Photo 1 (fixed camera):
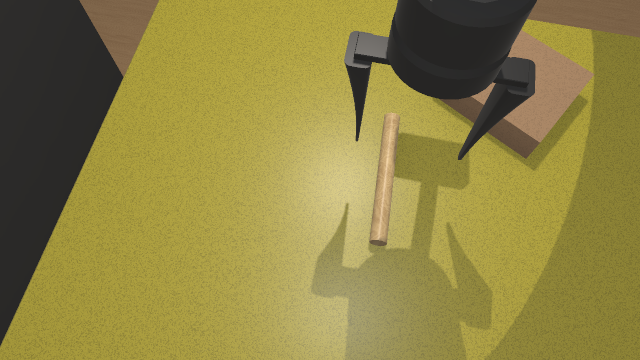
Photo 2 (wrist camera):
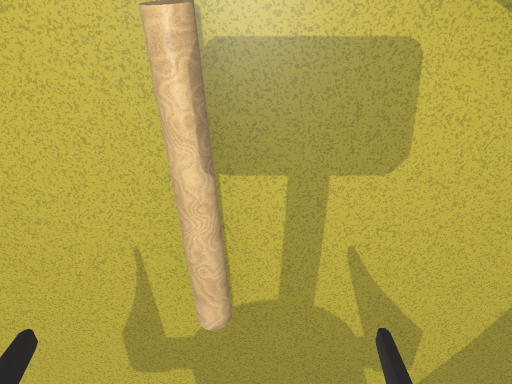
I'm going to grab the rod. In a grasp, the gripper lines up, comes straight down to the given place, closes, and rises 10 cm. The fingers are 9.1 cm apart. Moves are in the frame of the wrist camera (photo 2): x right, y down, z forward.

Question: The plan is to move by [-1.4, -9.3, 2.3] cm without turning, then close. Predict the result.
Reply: It's held firmly, and lifts cleanly.

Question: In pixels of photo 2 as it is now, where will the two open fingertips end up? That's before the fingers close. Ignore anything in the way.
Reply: [34, 25] and [312, 22]

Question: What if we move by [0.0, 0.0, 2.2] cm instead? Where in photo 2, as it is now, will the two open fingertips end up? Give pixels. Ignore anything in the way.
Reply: [74, 310] and [355, 309]

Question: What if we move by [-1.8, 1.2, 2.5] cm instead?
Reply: [24, 344] and [298, 343]

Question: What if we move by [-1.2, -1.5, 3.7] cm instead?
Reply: [59, 256] and [310, 255]

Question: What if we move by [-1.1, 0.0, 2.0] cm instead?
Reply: [35, 312] and [321, 311]

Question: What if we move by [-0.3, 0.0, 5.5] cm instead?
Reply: [105, 285] and [327, 284]

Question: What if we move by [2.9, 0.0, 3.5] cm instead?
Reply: [172, 299] and [426, 298]

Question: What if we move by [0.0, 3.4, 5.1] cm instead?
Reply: [108, 372] and [336, 371]
